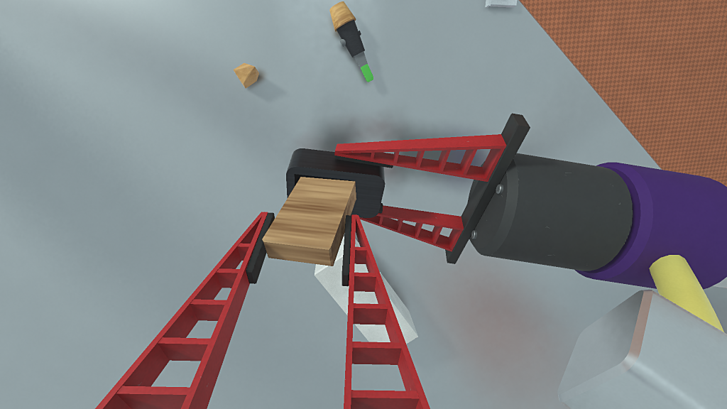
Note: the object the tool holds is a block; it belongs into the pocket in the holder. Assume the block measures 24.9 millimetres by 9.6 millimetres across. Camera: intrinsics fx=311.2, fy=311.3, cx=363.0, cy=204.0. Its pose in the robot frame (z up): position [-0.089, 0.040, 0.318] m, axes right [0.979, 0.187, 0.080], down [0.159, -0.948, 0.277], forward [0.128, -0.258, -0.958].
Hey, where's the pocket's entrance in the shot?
[322, 187]

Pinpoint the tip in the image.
[329, 187]

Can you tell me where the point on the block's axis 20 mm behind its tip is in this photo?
[315, 215]

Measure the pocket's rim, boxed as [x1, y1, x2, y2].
[294, 174, 351, 199]

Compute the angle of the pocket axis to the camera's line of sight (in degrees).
40°

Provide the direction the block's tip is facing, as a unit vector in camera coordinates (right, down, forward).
[0.19, -0.62, 0.76]

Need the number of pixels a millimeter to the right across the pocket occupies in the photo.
2.0

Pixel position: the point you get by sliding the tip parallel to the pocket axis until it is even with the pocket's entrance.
[331, 170]

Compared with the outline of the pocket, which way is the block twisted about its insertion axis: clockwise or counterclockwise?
It's twisted counterclockwise.

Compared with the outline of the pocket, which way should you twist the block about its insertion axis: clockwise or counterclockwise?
Twist it clockwise.

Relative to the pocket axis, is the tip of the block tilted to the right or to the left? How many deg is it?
Right, 11°

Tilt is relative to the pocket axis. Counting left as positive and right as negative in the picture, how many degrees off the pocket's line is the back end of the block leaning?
11°

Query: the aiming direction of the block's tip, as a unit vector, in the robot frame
[0.18, 0.43, -0.89]

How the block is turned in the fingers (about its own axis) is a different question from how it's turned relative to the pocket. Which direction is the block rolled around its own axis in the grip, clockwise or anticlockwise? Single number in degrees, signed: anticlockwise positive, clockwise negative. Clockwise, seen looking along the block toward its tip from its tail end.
5

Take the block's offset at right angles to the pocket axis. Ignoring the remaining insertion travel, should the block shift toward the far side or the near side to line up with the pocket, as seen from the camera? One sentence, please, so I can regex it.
It should shift toward the far side.

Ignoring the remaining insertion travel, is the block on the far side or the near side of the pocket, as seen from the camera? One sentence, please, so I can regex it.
It is on the near side.

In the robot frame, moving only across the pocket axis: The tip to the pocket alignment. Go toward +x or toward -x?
-x

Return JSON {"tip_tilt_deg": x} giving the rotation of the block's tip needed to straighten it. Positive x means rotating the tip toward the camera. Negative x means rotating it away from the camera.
{"tip_tilt_deg": 2}

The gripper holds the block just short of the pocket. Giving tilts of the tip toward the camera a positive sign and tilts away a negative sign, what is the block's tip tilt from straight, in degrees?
-2°

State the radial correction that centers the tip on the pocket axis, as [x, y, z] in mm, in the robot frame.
[-3.0, -10.2, -5.3]

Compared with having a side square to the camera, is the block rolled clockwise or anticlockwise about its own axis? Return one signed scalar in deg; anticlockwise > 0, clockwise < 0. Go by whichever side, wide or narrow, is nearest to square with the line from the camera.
26

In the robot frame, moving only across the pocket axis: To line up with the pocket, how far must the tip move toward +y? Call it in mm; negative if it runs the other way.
-10.2
